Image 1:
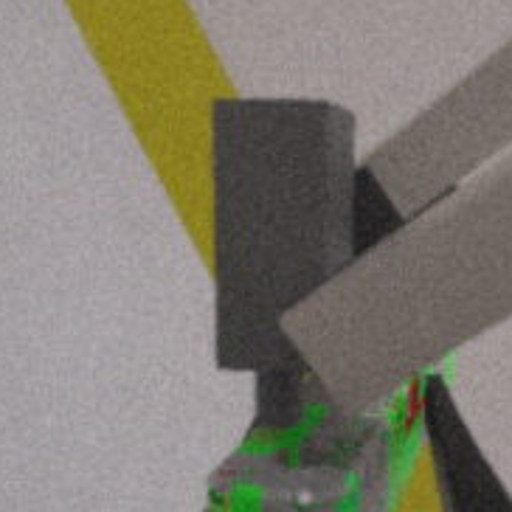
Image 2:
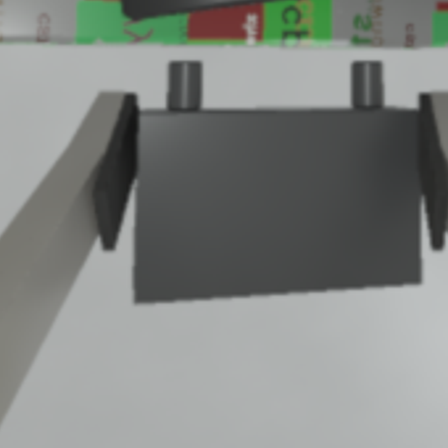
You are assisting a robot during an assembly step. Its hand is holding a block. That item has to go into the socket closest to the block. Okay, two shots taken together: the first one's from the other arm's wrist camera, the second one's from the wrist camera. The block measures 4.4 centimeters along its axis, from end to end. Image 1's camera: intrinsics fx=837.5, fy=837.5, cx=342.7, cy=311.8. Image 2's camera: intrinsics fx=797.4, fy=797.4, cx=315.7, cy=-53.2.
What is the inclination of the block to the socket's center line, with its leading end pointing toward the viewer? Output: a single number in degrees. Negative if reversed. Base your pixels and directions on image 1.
0

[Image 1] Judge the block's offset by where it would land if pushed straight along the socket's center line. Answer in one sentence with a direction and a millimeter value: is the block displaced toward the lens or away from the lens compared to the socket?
It is displaced 7.4 mm away from the lens.

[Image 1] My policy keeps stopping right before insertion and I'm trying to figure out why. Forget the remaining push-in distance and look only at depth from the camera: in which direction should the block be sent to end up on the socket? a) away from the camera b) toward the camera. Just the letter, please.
b

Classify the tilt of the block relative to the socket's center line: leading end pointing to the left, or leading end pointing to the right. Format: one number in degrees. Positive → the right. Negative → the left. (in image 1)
0

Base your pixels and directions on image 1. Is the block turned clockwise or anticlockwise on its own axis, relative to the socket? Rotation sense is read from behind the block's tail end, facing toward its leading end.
anticlockwise

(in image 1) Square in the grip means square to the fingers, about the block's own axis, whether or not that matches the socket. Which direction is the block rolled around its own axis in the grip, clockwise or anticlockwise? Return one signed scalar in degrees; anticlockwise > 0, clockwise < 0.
-14
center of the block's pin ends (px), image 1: (297, 383)
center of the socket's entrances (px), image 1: (333, 412)
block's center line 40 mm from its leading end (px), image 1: (298, 133)
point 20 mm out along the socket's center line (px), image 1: (335, 286)
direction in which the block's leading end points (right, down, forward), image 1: [-0.02, 0.98, 0.21]
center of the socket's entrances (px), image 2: (318, 47)
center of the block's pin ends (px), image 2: (278, 60)
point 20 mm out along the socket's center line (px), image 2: (318, 149)
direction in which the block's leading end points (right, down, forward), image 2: [0.00, -0.99, 0.15]
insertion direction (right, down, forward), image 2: [0.00, -0.99, 0.15]
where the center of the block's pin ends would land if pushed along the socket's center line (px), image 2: (278, 47)
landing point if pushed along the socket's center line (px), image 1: (297, 398)

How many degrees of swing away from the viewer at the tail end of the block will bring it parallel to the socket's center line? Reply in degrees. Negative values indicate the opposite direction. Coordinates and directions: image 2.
0
